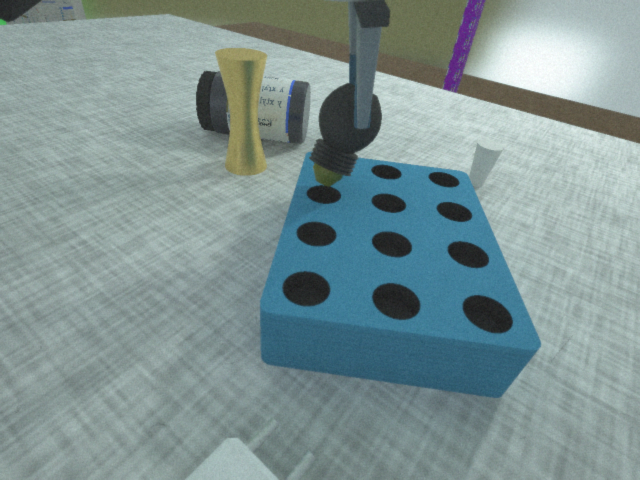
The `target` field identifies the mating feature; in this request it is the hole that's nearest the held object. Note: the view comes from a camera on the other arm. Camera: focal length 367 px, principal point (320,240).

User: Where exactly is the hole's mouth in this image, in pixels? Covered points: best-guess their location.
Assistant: (323,194)
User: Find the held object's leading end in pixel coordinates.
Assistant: (323,182)
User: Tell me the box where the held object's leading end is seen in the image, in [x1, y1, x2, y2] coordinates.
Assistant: [315, 179, 330, 186]
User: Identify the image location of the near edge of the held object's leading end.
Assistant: (323,185)
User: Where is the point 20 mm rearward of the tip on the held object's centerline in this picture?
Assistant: (335,153)
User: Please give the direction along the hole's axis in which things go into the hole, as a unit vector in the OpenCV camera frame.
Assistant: [-0.09, 0.78, 0.63]
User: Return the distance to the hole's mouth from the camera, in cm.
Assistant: 23.8 cm
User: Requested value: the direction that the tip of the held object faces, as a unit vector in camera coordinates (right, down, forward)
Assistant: [-0.38, 0.85, 0.35]
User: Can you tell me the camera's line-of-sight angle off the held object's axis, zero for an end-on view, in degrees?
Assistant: 78 degrees
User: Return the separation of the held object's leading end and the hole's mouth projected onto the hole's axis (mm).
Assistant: 6.5 mm
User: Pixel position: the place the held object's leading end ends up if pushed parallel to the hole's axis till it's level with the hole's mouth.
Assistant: (322,191)
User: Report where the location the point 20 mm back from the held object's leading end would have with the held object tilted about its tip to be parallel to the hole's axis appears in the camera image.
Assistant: (326,154)
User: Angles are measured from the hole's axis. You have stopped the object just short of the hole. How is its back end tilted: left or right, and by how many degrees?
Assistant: Right, 16°
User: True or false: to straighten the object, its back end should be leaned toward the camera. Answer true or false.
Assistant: true
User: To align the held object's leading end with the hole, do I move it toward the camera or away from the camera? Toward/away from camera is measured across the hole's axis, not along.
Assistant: Toward
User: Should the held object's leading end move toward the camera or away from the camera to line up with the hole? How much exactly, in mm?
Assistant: Toward, 2.9 mm
